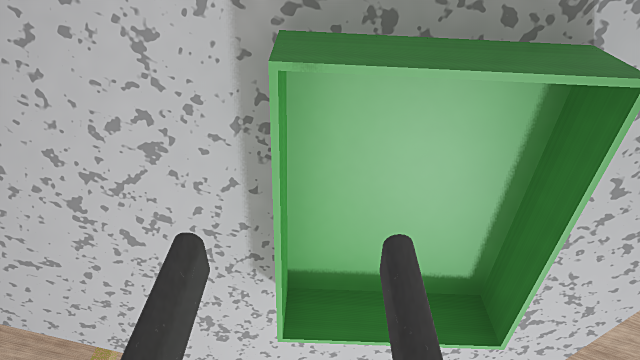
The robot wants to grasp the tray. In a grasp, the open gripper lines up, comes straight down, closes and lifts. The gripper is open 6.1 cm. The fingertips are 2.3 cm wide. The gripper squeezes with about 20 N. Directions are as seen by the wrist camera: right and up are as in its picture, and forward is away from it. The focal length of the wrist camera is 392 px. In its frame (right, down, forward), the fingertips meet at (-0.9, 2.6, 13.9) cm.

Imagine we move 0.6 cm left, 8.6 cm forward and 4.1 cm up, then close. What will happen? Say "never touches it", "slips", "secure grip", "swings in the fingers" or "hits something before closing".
secure grip

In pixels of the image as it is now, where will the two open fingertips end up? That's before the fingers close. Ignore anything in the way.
(239, 153) and (346, 154)

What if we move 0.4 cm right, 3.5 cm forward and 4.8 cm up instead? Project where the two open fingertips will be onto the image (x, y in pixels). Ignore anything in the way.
(240, 128) and (378, 129)

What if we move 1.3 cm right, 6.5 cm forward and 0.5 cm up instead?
(268, 219) and (386, 220)

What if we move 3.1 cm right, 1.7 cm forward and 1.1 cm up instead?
(298, 218) and (452, 219)

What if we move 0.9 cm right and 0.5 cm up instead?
(232, 236) and (404, 238)
